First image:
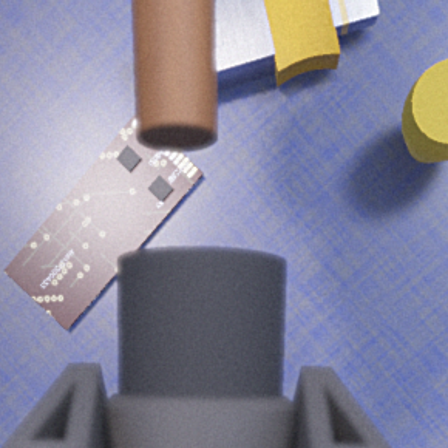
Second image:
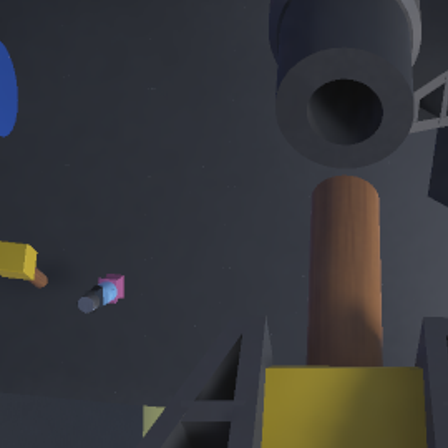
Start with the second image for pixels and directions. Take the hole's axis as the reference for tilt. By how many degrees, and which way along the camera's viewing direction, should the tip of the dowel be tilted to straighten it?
2° away from the camera
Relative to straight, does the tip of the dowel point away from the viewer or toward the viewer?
toward
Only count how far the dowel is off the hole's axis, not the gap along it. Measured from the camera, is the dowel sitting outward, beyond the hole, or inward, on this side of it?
Outward
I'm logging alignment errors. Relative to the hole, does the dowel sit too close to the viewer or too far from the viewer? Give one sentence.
It sits too far from the viewer.
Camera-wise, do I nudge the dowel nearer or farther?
nearer
